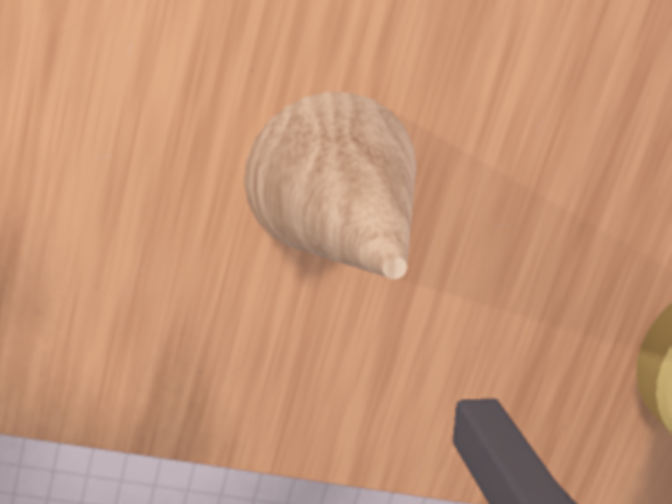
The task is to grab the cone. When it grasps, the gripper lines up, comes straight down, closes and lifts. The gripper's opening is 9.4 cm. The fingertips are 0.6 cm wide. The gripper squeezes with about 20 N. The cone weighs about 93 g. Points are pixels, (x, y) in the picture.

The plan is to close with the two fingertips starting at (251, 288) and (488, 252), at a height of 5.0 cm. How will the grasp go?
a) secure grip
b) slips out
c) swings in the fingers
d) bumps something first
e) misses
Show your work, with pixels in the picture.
Way in: clear.
The fingers overlap it by 0.1 cm from their tips.
They meet a corner or a slope.
That's too steep for friction to hold.
Answer: b
